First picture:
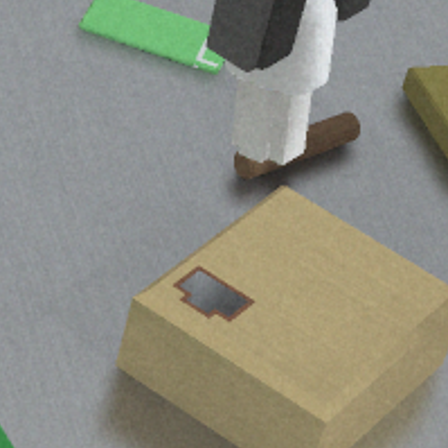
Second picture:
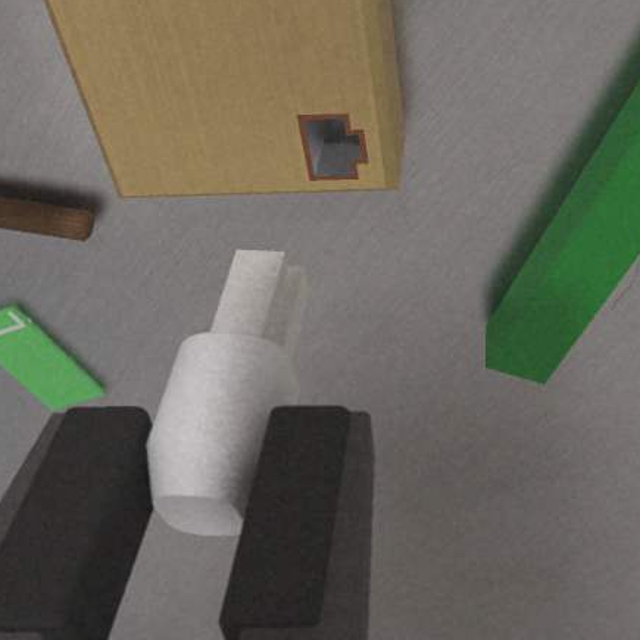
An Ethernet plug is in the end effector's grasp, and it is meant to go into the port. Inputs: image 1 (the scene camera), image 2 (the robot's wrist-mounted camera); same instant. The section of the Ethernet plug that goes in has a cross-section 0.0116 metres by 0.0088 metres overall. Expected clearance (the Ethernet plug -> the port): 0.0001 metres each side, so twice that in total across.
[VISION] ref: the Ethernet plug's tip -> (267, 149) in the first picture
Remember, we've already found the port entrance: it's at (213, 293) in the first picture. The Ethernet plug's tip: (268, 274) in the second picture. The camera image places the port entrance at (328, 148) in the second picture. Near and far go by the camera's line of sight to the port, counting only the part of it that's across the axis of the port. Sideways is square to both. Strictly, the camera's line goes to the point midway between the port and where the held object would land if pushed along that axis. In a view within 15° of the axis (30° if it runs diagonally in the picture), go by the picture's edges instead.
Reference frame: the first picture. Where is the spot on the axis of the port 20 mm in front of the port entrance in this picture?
(236, 212)
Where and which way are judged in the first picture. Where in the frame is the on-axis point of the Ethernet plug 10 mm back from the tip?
(273, 99)
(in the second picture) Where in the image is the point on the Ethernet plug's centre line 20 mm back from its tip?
(233, 402)
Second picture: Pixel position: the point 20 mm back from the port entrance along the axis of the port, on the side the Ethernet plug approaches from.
(310, 218)
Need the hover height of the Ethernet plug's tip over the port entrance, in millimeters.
33.5 mm
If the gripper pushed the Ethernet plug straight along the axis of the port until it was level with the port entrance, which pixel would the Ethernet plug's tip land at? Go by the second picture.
(307, 145)
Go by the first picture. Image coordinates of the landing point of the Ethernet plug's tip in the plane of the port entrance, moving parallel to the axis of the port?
(227, 287)
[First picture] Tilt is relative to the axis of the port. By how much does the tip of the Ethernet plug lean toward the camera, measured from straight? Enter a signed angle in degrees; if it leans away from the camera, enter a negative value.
8.3°
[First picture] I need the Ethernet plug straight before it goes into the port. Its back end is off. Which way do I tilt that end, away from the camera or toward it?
Toward the camera.
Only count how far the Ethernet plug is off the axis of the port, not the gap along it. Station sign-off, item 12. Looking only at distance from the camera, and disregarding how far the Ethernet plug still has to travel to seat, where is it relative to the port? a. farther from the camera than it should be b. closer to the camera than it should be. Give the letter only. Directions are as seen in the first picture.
a
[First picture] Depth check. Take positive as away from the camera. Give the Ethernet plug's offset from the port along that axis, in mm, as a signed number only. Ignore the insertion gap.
+2.9
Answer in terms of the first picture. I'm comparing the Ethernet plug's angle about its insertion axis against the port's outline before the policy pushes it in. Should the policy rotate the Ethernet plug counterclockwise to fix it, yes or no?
Yes.
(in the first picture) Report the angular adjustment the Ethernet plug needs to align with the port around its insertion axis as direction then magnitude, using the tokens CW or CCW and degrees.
CCW 2.8
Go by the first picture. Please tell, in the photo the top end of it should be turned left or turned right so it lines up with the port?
right
